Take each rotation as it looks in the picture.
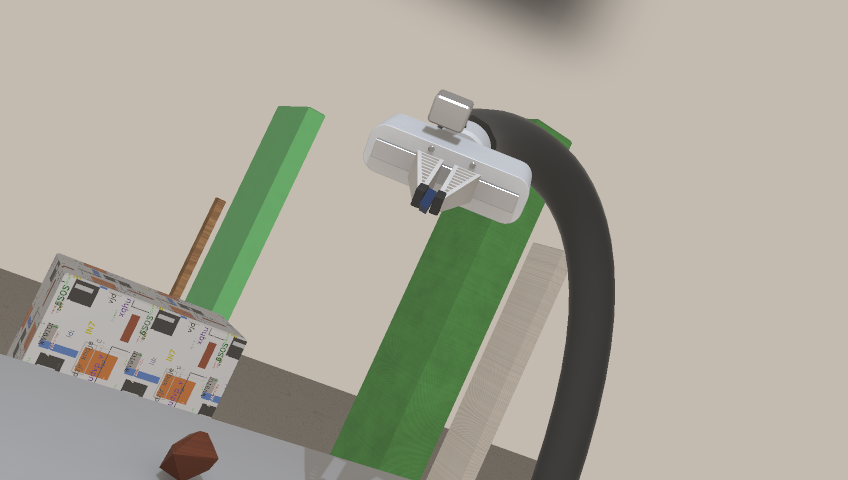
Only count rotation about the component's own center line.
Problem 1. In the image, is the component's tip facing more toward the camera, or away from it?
Toward
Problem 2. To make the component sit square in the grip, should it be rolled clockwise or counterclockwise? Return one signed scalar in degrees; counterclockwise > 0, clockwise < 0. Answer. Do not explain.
8
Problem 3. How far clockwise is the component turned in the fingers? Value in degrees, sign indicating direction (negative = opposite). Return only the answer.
8
